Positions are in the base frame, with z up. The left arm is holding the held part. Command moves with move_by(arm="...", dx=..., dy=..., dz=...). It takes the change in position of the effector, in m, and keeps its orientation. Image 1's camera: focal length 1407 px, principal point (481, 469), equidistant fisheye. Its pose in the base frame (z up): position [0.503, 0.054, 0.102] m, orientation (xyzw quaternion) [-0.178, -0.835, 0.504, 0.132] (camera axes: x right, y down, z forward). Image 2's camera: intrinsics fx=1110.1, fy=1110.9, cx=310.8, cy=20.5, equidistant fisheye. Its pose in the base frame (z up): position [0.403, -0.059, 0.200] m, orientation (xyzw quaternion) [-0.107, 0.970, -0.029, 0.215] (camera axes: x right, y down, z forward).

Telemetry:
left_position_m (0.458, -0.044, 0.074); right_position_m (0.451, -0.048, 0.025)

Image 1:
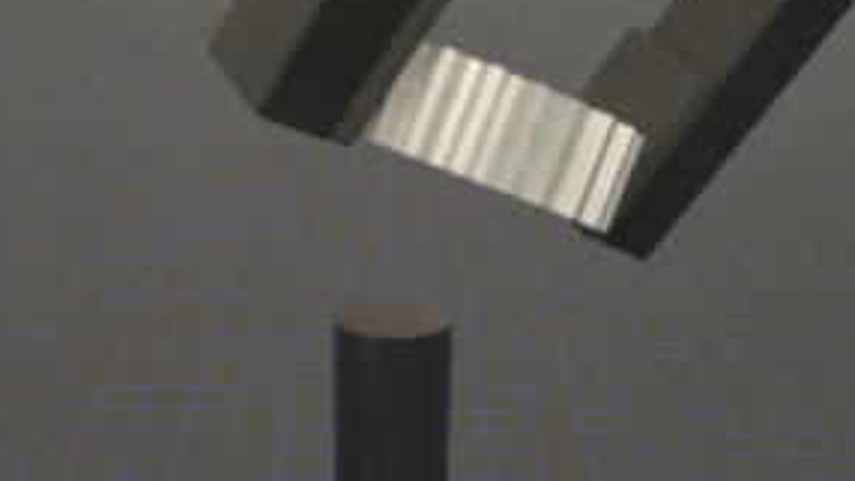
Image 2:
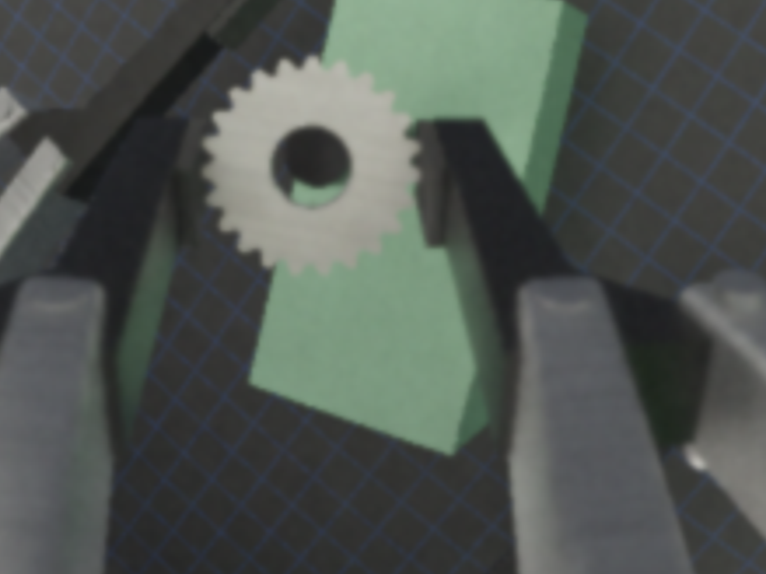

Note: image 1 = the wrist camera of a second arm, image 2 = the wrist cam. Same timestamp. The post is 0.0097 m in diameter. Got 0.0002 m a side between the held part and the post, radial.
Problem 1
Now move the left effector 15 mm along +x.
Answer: move_by(arm="left", dx=0.015, dy=0.000, dz=0.000)
